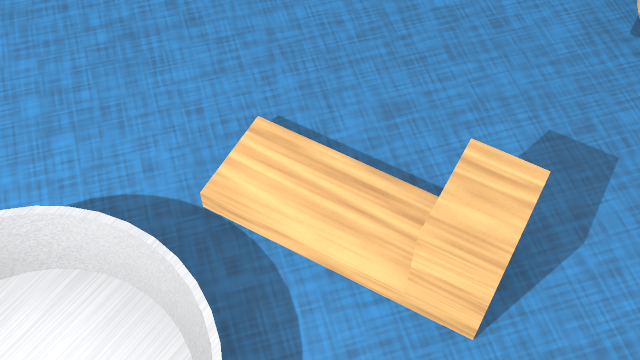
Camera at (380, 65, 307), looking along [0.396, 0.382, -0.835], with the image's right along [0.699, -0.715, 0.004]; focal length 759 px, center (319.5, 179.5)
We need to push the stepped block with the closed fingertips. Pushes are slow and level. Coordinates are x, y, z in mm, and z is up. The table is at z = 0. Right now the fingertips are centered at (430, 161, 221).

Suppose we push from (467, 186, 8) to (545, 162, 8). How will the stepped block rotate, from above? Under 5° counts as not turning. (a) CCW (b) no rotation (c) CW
c
